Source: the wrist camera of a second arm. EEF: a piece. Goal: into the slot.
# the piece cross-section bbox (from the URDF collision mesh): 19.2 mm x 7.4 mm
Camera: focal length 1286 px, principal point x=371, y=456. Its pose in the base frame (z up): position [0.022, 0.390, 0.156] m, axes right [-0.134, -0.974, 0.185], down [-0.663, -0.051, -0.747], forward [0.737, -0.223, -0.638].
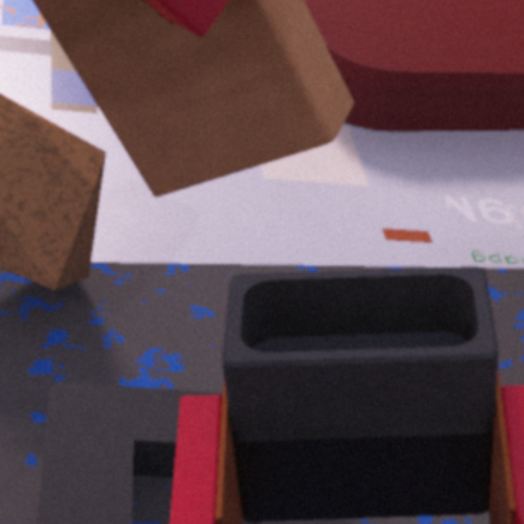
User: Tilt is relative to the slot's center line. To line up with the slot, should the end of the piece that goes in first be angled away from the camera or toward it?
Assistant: away
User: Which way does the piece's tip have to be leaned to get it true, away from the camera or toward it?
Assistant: Away
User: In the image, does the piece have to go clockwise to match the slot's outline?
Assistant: No.
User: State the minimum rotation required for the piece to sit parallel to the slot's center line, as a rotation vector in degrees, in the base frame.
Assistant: [23, -8, 2]
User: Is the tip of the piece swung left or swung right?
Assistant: It's swung right.
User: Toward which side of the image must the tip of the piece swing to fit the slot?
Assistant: Left
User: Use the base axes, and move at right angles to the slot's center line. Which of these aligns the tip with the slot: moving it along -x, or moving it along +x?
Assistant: +x
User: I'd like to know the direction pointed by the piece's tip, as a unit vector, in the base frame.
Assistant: [-0.12, -0.57, -0.81]
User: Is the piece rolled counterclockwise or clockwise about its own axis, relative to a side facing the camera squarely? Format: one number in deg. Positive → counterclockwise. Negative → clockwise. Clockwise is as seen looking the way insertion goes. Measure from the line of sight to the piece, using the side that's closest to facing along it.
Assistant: -31
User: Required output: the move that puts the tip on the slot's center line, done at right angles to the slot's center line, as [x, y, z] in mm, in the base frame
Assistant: [4.0, -9.3, 2.1]
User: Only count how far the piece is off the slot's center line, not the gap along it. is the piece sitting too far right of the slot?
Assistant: no
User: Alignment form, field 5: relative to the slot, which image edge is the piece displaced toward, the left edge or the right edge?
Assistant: Left edge
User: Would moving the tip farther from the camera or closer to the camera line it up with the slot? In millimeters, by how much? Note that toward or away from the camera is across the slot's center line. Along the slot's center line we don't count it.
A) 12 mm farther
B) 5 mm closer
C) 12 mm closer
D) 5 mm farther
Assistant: D
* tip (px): x=252, y=150
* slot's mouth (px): x=358, y=312
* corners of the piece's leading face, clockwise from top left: x=179, y=157, x=356, y=99, x=333, y=142, x=151, y=199
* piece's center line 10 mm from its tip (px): x=196, y=50
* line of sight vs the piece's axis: 70 degrees
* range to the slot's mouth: 13.4 cm
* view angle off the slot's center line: 53 degrees
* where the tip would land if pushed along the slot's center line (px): x=270, y=345
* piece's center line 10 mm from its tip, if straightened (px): x=242, y=43
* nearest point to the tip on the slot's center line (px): x=352, y=119
